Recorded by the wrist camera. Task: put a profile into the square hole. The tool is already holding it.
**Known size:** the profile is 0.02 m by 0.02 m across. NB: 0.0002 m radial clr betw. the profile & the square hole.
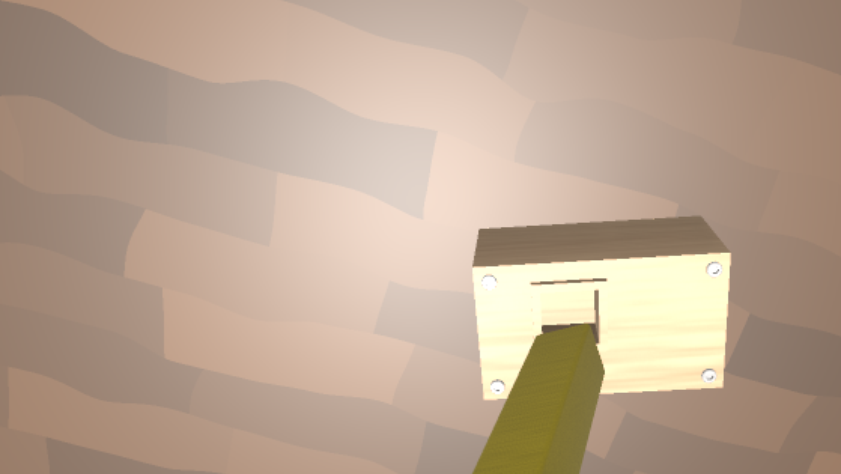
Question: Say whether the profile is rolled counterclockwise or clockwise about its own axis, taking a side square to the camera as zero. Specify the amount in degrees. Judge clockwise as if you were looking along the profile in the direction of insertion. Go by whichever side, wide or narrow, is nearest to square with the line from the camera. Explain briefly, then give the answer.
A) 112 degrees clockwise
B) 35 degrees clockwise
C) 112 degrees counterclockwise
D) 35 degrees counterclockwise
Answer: Across its tip, its midline runs from [543, 361] to [597, 348]
Square to the camera, that would run from [542, 345] to [597, 364]
So it's rolled about 35° counterclockwise
=> D
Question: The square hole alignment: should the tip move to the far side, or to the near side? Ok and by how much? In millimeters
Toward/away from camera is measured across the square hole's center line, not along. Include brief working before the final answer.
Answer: Tip at [570, 355], square hole at [570, 318]
Gap along the axis ≈ 10.2 mm
Pushed straight in, it lands at [568, 343]
Its miss has a component of 24.1 px to the far side
Scale that way ≈ 2.6 px/mm
Offset = 24.1 / 2.6 = 9.3 mm
=> near side, 9.3 mm
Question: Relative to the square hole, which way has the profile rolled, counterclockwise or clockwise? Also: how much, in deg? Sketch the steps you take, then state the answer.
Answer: Across its tip, its midline runs from [543, 361] to [597, 348]
Matched to the square hole, that would run from [541, 354] to [599, 356]
So it's rolled about 16° counterclockwise
=> counterclockwise, 16 degrees
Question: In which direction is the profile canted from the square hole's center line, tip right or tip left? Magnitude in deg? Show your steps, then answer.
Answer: Tip at [570, 355]
50 mm back along its center line: [544, 428]
If it were straight, that would be at [580, 426]
The difference has a component of 35.6 px left
At about 3.46 px/mm, that's 35.6 / 3.46 = 10.3 mm
Its back end leans asin(10.3 / 50) = 12° that way, so its tip points right
=> right, 12 degrees
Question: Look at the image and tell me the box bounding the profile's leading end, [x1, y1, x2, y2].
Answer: [534, 322, 606, 385]
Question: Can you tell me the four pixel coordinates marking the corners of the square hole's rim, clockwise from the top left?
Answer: [540, 293], [598, 289], [599, 343], [542, 346]
